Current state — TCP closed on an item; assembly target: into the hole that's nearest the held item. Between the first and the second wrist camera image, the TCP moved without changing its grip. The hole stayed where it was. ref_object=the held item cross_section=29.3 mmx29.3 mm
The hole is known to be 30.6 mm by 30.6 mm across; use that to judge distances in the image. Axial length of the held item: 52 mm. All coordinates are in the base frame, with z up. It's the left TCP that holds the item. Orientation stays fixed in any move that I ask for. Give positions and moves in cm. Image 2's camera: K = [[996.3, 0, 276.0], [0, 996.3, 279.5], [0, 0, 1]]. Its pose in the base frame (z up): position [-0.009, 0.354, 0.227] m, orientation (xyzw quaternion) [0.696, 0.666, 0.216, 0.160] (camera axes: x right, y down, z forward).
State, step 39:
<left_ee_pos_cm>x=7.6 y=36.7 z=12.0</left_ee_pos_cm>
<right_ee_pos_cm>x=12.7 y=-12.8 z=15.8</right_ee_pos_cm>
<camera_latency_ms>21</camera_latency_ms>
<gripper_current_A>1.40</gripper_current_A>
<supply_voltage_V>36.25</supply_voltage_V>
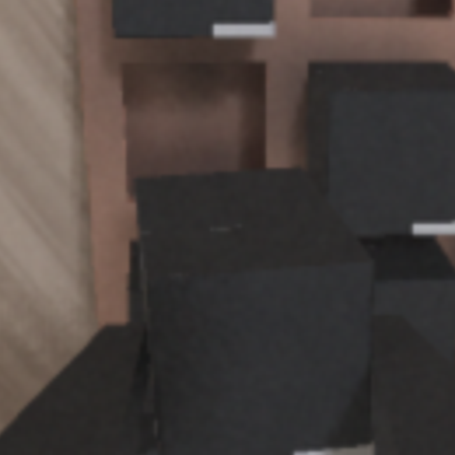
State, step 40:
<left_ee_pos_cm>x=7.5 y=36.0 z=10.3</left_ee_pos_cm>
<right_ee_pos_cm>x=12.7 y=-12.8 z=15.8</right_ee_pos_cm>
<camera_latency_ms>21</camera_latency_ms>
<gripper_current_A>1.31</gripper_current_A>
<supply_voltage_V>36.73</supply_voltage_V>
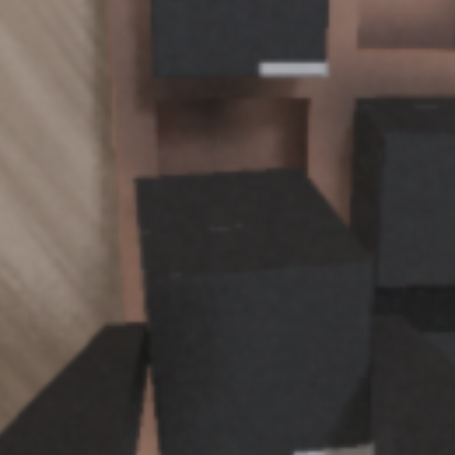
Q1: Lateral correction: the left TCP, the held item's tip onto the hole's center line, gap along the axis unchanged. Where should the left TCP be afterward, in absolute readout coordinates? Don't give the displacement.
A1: x=6.9 y=36.4 z=10.2
